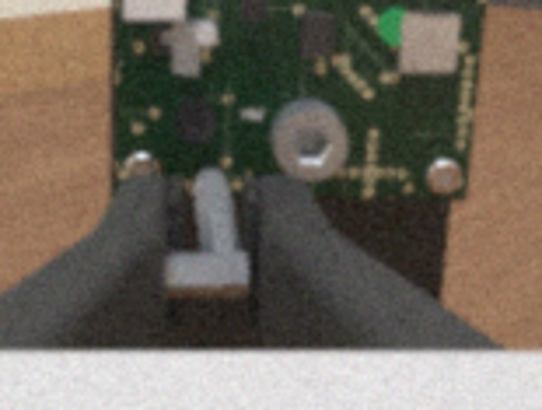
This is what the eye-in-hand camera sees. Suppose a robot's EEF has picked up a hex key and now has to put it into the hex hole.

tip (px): (210, 183)
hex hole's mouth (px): (311, 145)
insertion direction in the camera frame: [-0.01, -0.28, 0.96]
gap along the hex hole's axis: 3 mm
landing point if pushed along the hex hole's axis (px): (210, 179)

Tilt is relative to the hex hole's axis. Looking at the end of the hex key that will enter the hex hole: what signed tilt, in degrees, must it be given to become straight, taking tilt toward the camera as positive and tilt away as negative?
-6°

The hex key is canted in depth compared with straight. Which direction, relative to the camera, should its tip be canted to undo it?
Away from the camera

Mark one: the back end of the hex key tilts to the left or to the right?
right

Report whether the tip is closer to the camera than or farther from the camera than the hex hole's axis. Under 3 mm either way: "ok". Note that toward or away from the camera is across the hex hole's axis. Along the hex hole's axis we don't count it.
ok
